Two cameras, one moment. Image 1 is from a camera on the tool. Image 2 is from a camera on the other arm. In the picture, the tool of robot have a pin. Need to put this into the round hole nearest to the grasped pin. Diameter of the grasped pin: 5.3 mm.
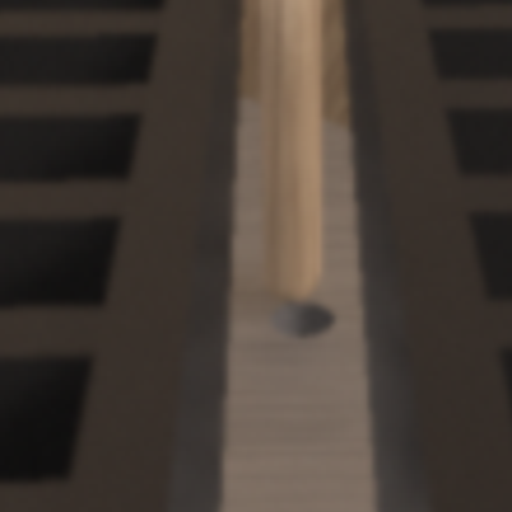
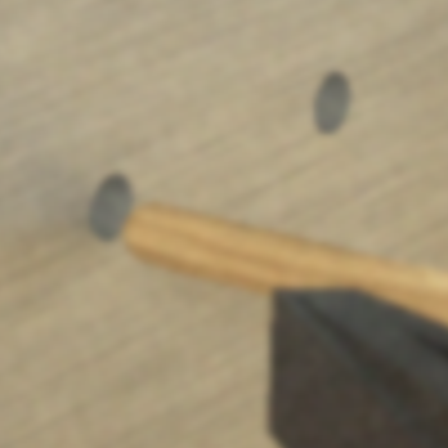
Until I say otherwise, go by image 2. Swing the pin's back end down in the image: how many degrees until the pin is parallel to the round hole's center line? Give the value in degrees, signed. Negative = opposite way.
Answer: 0

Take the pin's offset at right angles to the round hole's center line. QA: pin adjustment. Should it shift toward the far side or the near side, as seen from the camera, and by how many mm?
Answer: Near side, 2 mm

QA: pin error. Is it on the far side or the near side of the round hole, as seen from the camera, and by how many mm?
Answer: Far side, 2 mm

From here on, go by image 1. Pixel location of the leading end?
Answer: (291,297)

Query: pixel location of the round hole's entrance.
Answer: (302,319)

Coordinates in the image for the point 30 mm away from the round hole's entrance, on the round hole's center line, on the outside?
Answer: (302,1)

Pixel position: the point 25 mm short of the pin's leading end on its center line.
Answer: (290,35)

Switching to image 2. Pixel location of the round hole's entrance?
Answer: (111,207)

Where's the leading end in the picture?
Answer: (129,227)

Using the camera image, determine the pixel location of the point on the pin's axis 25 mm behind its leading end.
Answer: (388,292)

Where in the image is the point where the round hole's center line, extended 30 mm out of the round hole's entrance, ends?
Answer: (425,285)

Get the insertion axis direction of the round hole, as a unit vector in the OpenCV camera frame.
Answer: [-0.68, -0.18, 0.71]

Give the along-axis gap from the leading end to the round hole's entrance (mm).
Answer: 1 mm

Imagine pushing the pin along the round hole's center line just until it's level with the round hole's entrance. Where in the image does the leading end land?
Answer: (119,224)

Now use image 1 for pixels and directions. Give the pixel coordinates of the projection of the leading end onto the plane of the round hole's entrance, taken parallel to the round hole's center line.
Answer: (291,308)

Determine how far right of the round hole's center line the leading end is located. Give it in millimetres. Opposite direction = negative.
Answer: -1

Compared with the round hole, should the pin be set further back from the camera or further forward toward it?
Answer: Further forward

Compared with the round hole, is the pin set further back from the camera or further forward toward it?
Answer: Further back
